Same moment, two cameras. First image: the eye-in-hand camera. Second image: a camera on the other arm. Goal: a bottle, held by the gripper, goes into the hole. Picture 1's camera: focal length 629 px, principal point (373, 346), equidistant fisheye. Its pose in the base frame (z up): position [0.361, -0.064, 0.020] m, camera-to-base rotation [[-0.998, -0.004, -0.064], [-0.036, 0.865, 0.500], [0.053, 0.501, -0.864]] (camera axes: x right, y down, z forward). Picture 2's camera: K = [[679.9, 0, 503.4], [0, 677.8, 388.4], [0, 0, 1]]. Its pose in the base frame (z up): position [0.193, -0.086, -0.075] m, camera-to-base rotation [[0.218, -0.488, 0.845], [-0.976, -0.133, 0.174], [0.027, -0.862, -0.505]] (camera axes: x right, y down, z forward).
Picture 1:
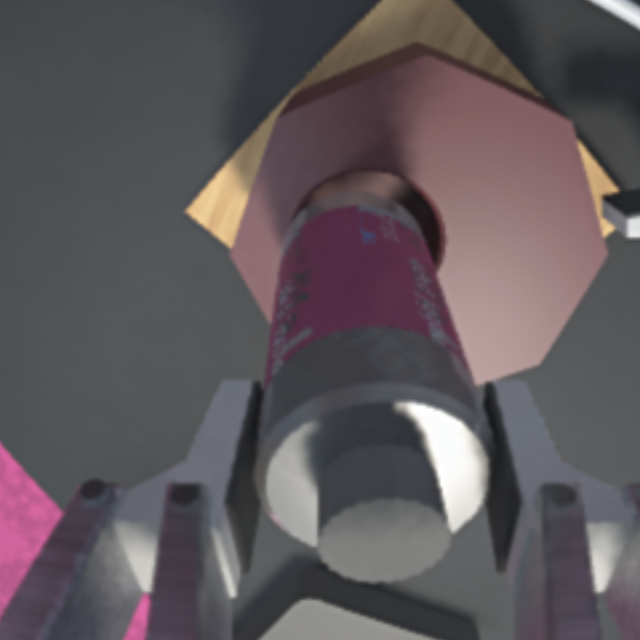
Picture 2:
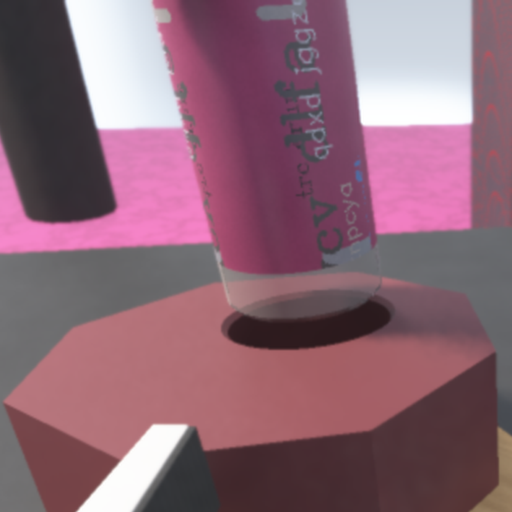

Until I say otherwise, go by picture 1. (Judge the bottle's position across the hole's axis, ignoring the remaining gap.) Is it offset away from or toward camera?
Away
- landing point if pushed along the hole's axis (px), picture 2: (310, 311)
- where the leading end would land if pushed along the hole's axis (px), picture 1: (353, 249)
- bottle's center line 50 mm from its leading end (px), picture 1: (363, 352)
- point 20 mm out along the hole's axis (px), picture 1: (366, 273)

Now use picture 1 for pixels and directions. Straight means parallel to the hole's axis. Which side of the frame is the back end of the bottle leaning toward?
Right

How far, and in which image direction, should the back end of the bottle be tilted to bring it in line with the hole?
4° to the left
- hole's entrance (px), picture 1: (367, 243)
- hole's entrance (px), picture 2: (310, 316)

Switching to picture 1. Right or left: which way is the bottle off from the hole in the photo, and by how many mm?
Left, 4 mm

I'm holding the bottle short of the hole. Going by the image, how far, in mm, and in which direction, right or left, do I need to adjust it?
4 mm, right
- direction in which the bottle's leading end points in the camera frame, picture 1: [-0.07, -0.55, 0.83]
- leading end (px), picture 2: (307, 293)
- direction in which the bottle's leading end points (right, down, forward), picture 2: [0.03, 0.86, 0.51]
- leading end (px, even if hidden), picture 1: (353, 256)
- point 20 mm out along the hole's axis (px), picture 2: (299, 245)

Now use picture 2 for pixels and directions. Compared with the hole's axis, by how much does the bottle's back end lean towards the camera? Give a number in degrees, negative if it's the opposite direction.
4

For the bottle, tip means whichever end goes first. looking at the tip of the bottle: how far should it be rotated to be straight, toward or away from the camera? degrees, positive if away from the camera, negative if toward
-4°
